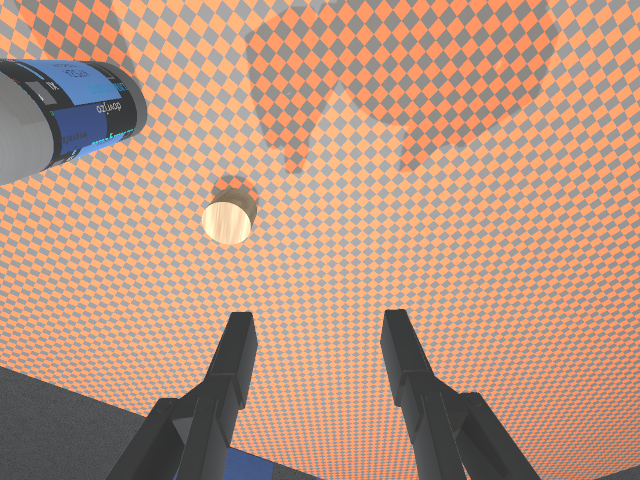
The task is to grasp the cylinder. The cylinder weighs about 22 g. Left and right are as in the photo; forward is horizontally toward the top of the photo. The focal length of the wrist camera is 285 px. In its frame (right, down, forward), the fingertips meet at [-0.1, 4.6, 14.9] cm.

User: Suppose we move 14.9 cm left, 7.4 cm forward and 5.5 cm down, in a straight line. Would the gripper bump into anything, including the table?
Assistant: Yes
